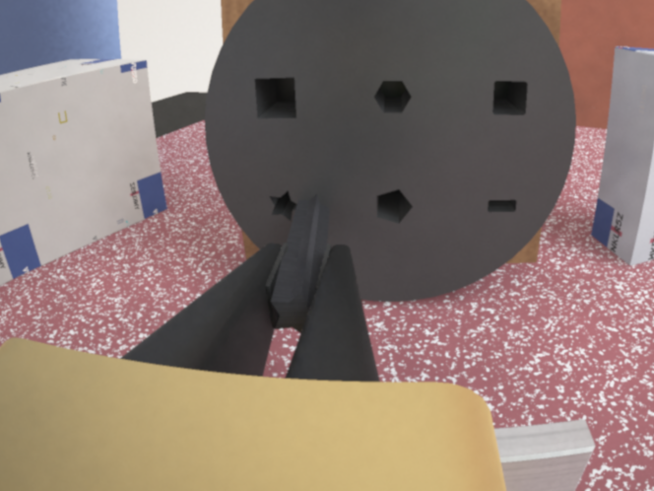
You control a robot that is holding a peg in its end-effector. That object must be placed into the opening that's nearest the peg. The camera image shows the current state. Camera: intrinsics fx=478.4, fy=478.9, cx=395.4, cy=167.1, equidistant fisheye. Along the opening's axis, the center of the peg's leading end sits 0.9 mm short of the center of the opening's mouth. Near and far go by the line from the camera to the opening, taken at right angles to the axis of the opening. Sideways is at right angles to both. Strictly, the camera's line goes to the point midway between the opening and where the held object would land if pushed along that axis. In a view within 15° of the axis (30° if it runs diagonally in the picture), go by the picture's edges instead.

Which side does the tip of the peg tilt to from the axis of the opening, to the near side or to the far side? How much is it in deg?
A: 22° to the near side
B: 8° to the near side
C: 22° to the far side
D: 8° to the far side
D

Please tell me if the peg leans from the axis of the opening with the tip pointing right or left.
left
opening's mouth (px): [284, 205]
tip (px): [312, 208]
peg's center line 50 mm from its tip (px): [301, 274]
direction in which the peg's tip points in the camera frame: [-0.11, -0.23, 0.97]
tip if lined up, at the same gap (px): [283, 207]
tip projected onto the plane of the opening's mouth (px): [313, 207]
